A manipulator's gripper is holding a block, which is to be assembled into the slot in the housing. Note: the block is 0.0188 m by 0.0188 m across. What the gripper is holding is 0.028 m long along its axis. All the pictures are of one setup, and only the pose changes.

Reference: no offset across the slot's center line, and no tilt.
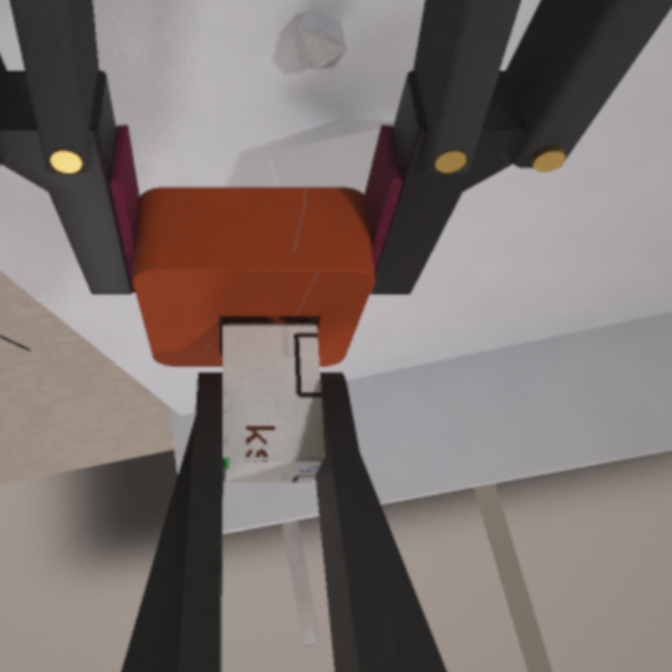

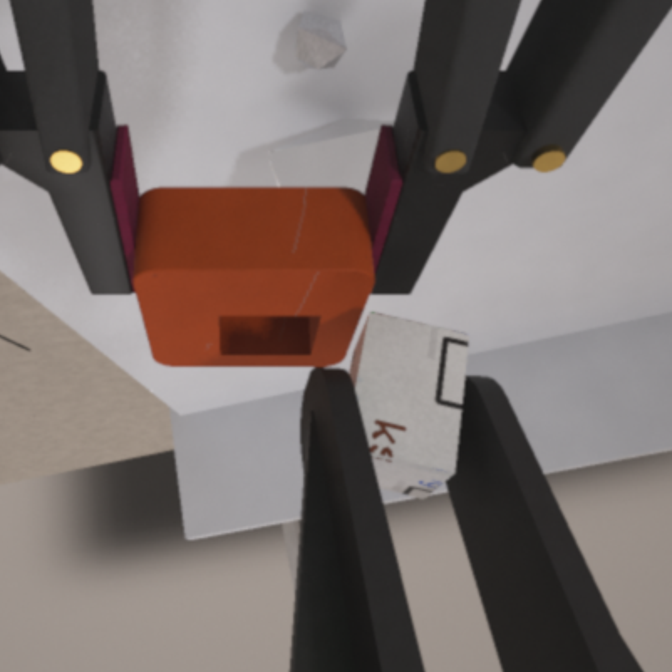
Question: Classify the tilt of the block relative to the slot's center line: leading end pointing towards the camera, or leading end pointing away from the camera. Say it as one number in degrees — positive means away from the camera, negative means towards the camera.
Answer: 3

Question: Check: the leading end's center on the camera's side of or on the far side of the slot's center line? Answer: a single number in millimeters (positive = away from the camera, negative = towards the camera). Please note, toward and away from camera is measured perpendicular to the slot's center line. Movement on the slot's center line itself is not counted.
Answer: -4

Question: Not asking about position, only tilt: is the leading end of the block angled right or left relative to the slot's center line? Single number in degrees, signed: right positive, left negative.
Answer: 14

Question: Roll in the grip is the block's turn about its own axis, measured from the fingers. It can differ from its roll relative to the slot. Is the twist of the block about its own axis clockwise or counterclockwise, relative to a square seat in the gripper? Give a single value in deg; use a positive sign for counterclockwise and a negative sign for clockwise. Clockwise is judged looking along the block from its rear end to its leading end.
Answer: 8
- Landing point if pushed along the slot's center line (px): (404, 319)

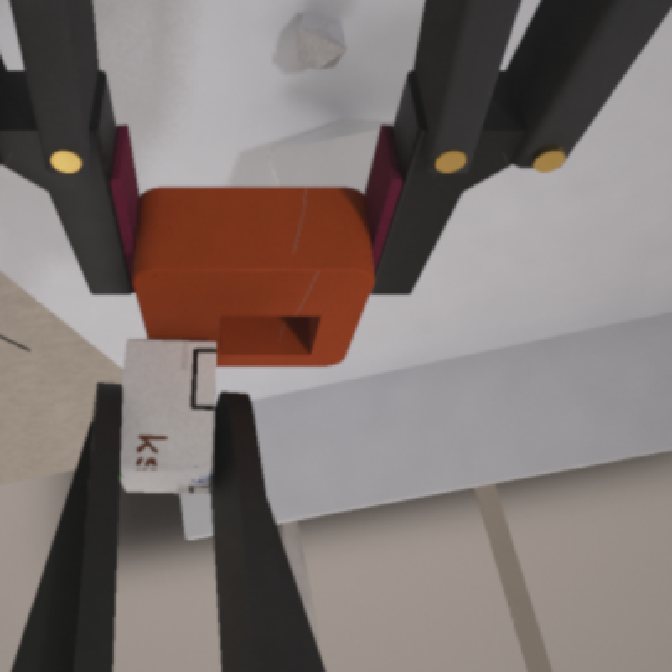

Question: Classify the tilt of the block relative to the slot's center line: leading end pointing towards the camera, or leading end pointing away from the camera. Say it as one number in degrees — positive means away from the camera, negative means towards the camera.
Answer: 2

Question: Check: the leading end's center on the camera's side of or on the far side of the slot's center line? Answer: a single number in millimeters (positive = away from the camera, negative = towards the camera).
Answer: 7

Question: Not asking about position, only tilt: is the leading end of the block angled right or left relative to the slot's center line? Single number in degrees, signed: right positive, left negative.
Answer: 1

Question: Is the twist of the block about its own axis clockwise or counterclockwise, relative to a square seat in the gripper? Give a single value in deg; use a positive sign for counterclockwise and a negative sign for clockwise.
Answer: 12
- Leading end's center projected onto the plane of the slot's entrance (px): (173, 349)

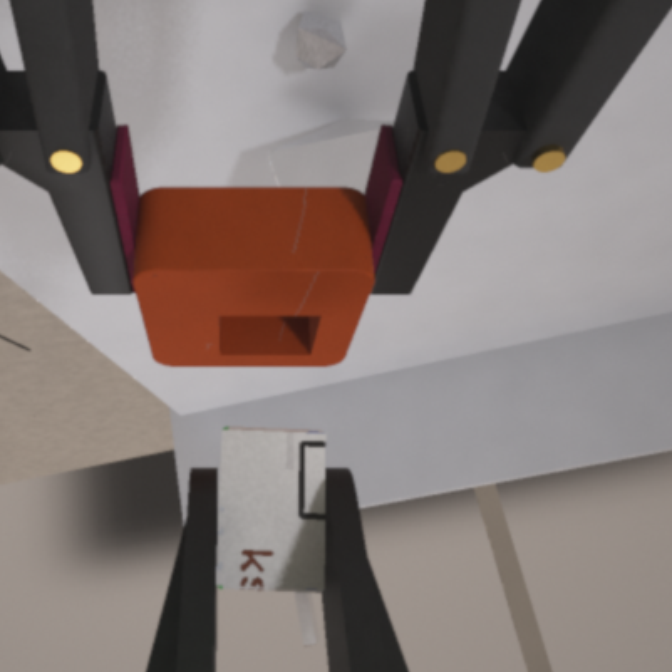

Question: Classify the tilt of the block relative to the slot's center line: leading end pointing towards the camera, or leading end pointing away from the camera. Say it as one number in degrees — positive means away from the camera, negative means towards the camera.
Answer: -14

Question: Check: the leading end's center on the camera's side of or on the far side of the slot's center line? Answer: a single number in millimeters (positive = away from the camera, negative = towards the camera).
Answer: -4

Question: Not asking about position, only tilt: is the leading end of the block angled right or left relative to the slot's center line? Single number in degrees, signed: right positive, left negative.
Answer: 3

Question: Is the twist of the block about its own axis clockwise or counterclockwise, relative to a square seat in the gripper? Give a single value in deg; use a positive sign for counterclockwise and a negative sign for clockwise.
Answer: 0
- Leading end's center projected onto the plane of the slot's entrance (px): (268, 329)
